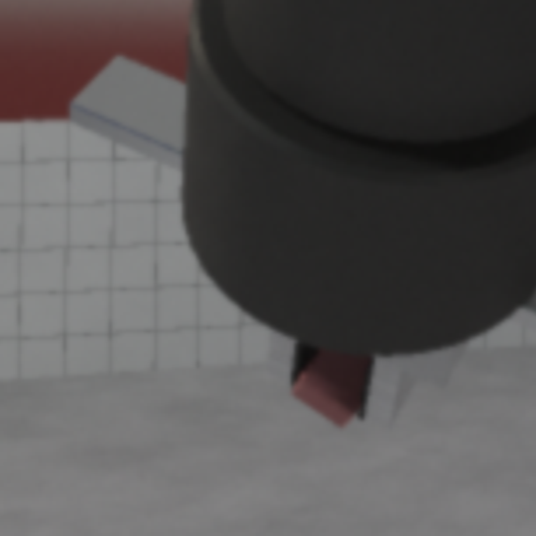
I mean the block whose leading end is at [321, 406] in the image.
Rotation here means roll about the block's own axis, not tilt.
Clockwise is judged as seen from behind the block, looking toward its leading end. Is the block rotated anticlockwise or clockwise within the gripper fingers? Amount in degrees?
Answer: anticlockwise, 18.6 degrees
